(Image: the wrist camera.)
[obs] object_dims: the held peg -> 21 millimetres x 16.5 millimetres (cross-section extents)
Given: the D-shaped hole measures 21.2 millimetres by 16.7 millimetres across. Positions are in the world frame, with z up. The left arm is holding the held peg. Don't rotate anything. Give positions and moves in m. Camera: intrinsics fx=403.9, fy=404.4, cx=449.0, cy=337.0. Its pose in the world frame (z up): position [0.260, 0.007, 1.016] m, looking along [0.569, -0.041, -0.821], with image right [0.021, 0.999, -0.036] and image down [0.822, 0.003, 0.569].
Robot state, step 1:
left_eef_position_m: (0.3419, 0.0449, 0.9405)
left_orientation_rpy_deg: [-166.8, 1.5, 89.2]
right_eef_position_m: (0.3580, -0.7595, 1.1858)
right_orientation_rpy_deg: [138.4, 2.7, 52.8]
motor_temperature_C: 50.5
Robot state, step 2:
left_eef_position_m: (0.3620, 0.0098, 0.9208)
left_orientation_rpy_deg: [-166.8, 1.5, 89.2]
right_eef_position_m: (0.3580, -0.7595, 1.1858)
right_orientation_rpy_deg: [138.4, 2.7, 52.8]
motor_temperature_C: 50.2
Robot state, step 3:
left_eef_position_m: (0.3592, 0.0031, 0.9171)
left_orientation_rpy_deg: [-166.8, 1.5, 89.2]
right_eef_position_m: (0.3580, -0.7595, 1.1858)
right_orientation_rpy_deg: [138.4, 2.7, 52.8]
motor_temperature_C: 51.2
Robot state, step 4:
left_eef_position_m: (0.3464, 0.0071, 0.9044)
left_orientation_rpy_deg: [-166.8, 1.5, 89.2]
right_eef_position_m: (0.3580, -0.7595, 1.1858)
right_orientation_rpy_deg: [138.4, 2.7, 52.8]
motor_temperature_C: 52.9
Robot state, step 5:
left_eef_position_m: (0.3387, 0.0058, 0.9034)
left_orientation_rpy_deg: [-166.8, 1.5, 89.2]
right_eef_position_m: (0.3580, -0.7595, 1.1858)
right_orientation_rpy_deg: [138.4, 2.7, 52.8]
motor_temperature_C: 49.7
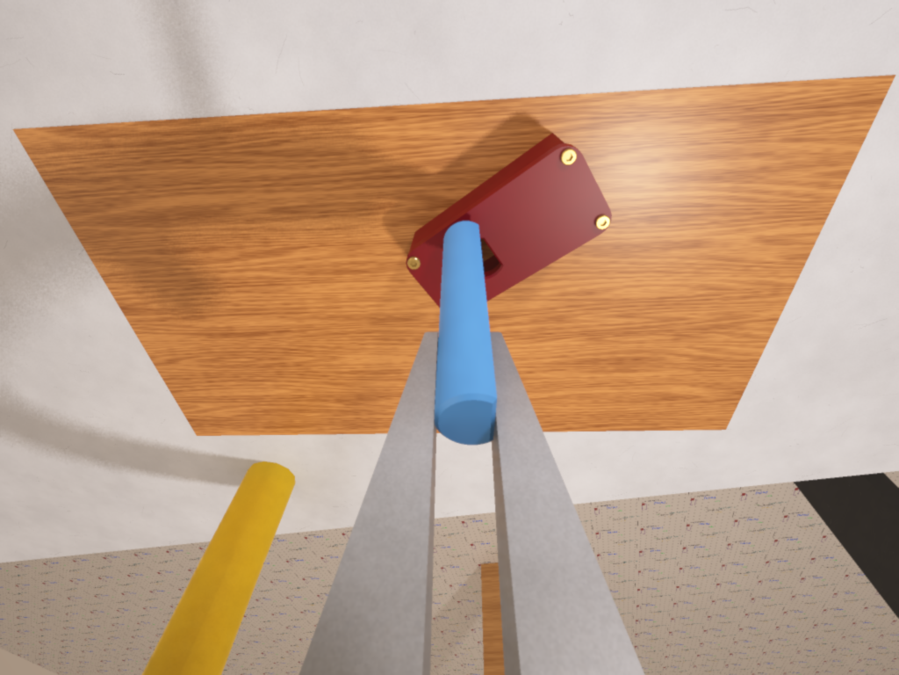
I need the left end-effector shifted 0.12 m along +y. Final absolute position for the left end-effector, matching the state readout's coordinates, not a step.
(0.3387, 0.1258, 0.9034)
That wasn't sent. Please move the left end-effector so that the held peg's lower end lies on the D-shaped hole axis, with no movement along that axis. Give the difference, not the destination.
(0.0126, 0.0087, 0.0000)
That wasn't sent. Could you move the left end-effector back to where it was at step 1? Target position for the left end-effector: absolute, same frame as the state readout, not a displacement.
(0.3419, 0.0449, 0.9405)
